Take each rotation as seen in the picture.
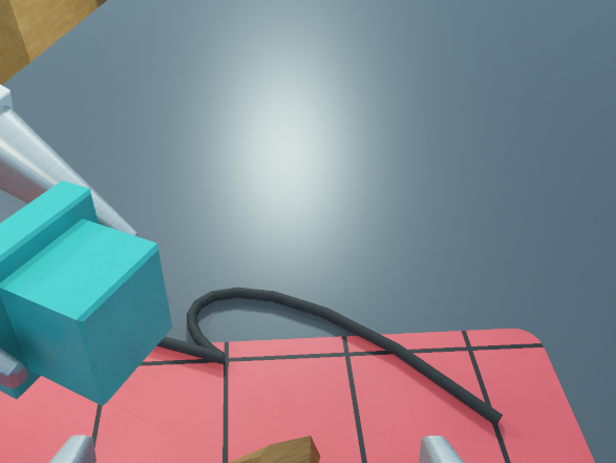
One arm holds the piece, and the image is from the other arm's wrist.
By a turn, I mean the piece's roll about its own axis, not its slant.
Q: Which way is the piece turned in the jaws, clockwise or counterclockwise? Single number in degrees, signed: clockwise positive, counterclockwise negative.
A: 7.7
